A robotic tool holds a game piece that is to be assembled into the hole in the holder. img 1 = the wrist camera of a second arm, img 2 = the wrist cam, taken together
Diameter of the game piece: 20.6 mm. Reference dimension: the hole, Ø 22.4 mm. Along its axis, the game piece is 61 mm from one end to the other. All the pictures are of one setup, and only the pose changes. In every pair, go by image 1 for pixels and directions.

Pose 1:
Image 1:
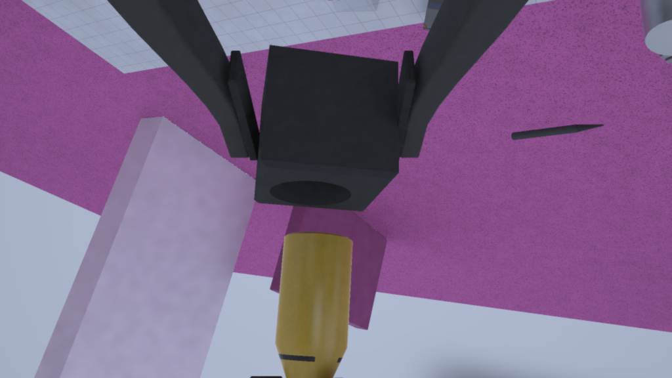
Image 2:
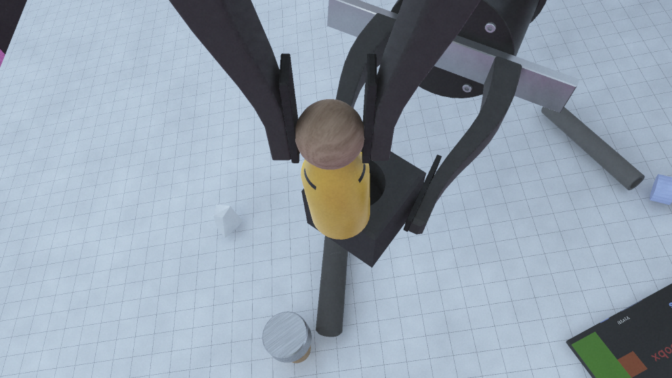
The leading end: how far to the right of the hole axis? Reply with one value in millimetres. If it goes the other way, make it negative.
+3

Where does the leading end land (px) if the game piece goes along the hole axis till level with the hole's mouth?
(319, 210)

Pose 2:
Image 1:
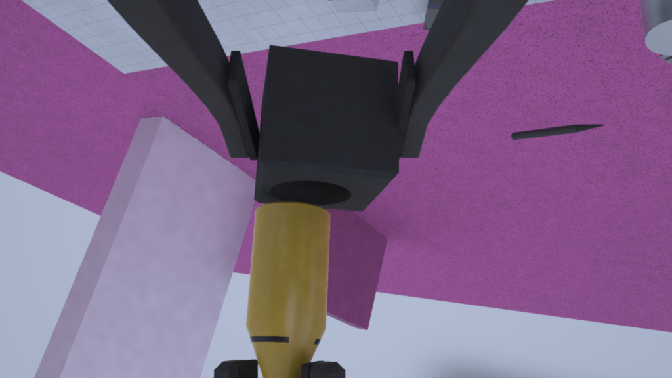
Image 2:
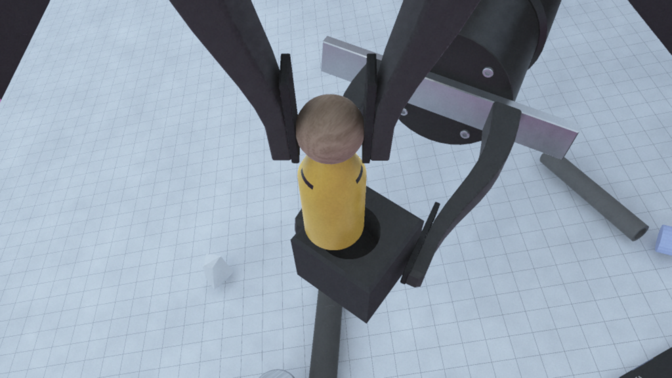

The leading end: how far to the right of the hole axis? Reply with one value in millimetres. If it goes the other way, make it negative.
-5

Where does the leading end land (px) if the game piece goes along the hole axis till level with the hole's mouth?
(294, 195)

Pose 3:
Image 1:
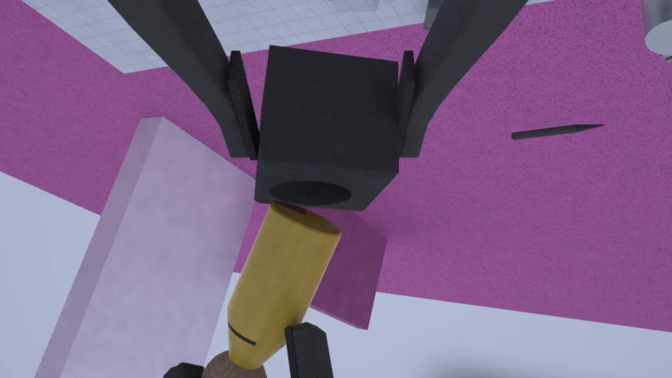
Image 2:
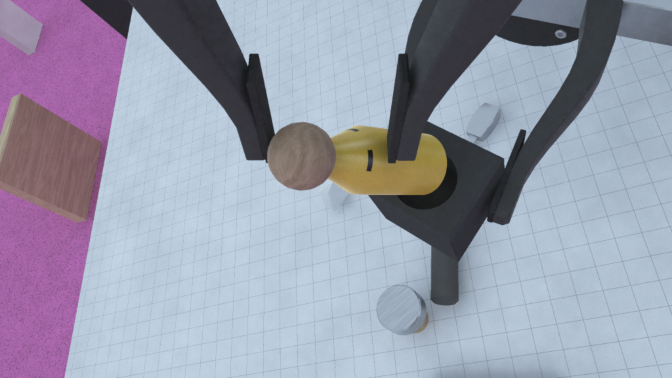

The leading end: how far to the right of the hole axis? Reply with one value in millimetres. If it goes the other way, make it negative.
-1

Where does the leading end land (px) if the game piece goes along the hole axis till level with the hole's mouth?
(308, 191)

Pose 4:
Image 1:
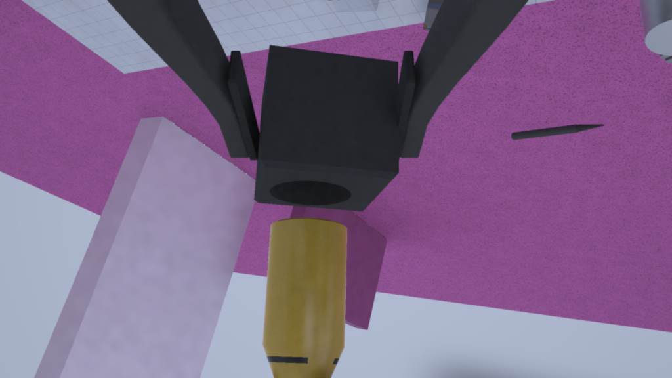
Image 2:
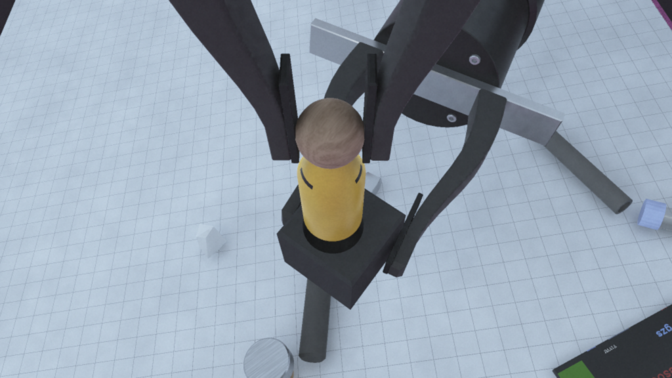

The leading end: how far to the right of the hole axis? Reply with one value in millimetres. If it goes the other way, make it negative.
0

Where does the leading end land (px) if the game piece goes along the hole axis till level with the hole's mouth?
(310, 193)
